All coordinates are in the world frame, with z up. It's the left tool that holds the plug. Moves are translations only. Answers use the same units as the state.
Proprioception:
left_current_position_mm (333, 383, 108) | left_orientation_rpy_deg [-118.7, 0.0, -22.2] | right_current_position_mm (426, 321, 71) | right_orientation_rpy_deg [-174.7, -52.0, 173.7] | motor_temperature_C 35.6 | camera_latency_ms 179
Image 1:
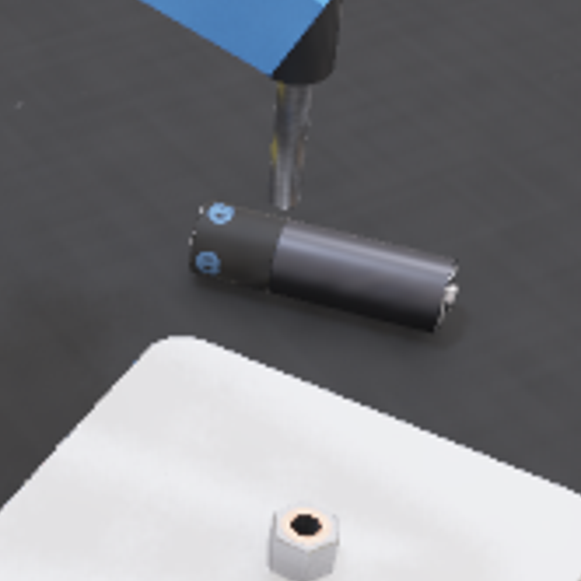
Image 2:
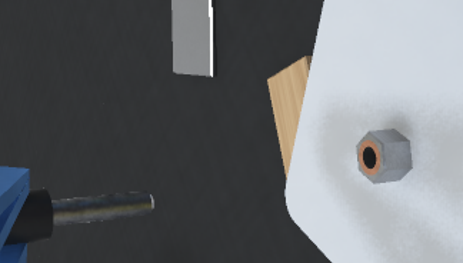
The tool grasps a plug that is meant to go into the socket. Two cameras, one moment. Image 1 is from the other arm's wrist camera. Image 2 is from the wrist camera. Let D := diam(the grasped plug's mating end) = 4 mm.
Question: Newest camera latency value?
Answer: 179 ms
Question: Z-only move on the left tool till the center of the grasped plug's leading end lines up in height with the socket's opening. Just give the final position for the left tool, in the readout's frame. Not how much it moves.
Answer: (333, 383, 55)
